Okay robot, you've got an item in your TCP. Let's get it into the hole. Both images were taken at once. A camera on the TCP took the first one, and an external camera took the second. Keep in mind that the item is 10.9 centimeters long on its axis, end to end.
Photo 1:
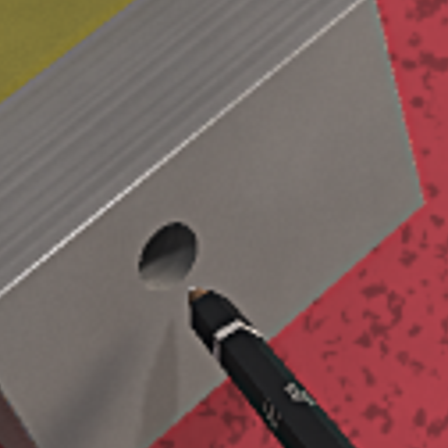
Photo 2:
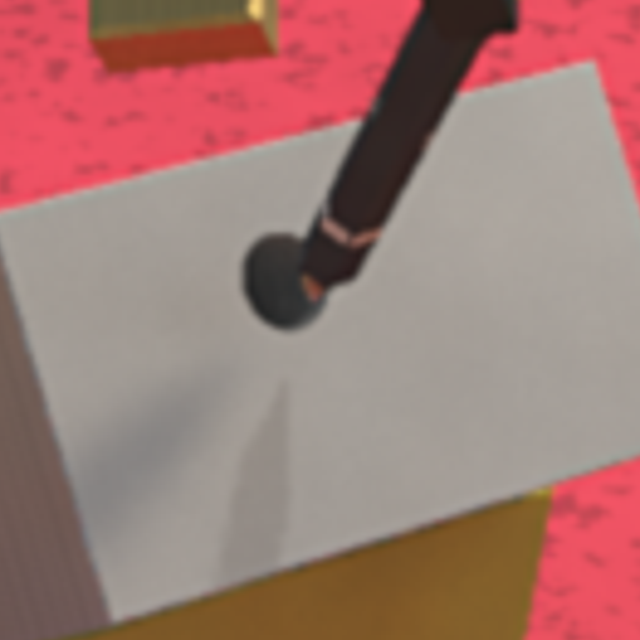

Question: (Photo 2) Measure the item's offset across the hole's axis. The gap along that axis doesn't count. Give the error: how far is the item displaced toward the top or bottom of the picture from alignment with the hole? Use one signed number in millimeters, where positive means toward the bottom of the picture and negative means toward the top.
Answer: +2.5 mm

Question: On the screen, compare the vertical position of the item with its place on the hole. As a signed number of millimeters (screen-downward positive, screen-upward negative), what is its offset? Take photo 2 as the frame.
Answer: +2.5 mm

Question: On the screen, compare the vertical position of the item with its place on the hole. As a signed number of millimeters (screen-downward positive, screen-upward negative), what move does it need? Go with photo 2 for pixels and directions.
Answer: -2.5 mm

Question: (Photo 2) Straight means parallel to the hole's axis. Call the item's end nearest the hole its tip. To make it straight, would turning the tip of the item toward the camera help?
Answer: Yes

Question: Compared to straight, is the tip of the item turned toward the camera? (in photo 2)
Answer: No

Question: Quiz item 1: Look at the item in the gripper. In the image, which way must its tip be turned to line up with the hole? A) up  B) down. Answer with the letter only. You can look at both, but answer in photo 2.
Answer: A

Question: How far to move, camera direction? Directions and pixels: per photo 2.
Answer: 1.5 mm away from the camera.

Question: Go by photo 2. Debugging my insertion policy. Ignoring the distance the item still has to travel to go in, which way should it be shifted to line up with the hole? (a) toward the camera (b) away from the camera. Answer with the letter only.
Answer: b

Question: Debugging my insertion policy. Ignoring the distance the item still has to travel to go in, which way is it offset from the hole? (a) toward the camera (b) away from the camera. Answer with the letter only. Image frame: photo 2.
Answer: a
